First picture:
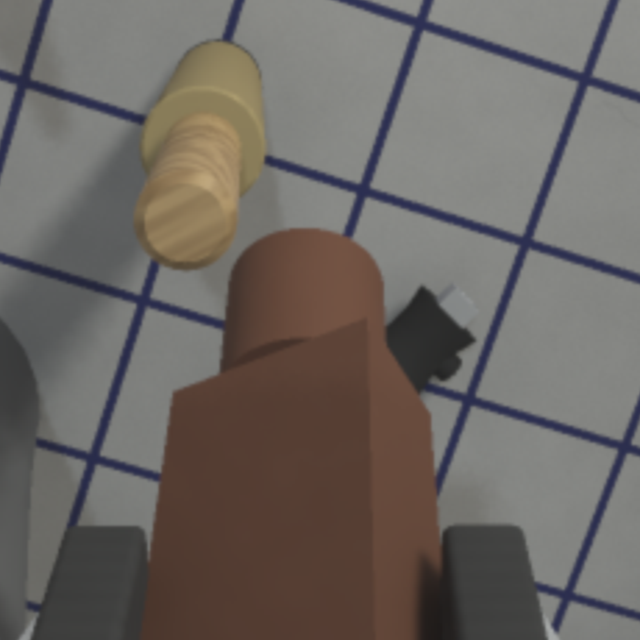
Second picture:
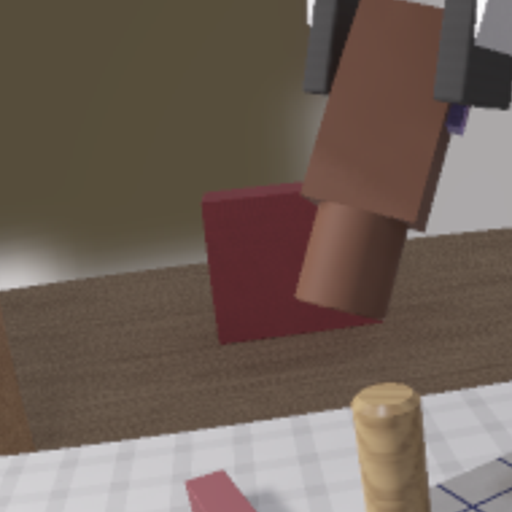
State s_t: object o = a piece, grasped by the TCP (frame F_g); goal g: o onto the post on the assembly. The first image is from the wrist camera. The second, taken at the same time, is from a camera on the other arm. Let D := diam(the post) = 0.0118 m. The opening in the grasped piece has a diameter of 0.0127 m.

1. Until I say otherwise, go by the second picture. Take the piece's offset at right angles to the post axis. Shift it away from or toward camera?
Toward

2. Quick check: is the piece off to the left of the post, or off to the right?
It's off to the left.

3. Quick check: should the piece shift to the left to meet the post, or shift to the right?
It should shift to the right.

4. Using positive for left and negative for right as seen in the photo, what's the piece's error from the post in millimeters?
+6.4 mm

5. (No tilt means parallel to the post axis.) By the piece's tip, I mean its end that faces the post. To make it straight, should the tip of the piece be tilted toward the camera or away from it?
The tip should be tilted 16.7° away from the camera.

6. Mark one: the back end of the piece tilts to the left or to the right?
right

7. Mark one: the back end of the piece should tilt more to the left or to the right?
left
